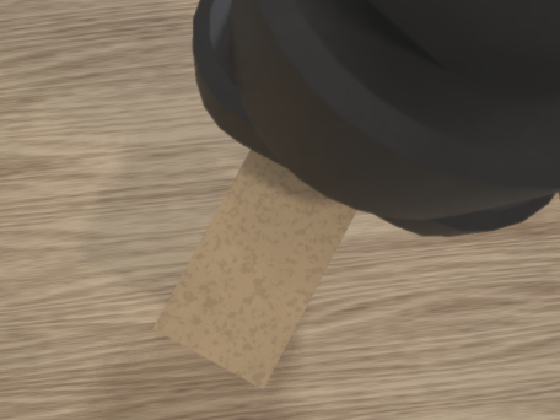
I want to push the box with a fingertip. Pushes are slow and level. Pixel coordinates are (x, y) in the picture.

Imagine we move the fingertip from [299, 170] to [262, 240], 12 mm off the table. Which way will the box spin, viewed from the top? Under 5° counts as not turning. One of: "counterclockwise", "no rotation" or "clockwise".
no rotation
